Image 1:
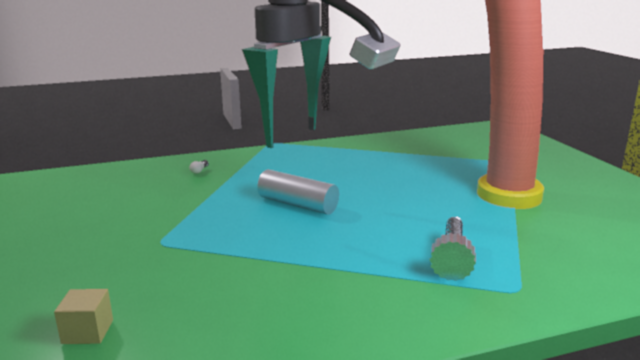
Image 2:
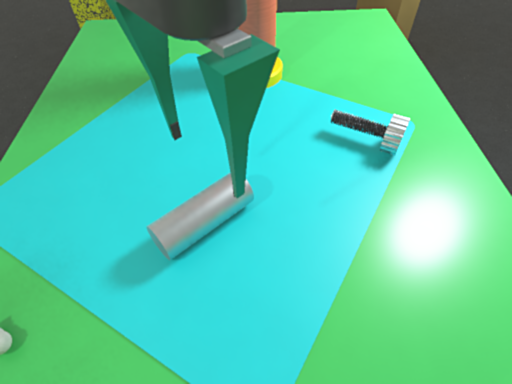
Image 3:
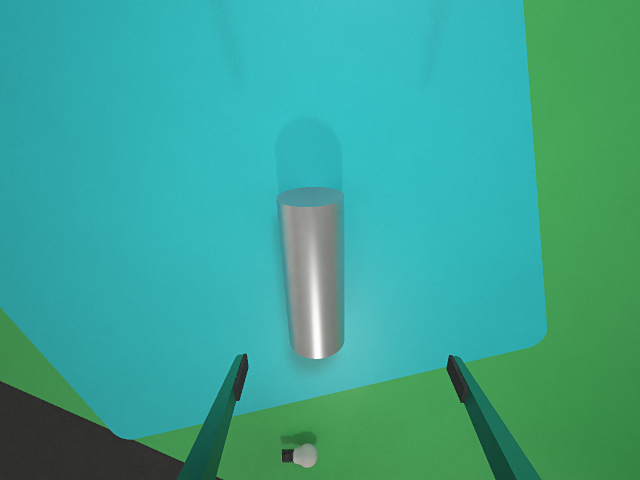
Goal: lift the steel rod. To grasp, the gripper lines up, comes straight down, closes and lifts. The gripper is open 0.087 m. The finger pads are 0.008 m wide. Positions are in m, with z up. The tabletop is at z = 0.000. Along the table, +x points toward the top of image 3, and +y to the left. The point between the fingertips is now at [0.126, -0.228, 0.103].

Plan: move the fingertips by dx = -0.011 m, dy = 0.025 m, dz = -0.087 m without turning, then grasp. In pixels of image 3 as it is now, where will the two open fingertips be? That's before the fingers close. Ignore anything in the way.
[239, 277] and [365, 278]

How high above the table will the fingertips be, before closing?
0.016 m

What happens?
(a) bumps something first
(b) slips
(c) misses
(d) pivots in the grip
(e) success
e
